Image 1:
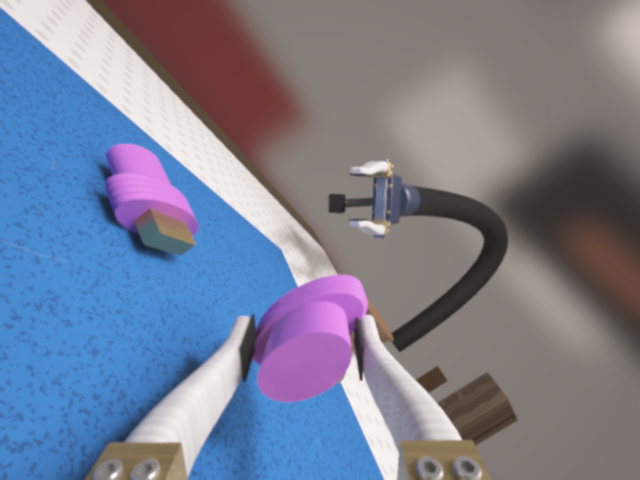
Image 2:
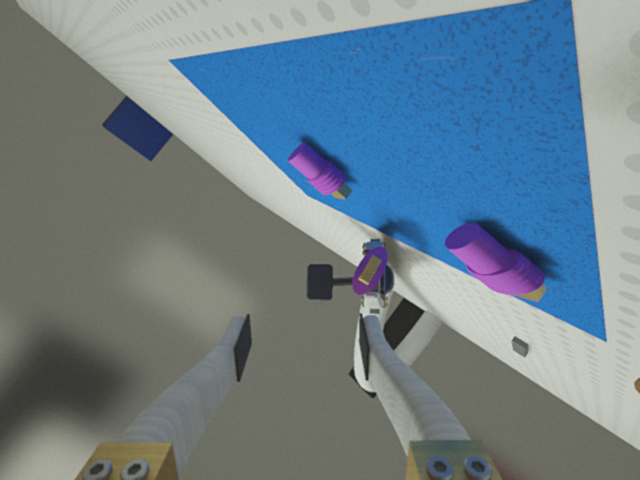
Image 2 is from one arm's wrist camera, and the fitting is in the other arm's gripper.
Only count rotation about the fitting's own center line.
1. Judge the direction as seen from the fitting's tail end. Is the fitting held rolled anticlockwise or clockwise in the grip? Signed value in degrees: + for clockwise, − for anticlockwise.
-30
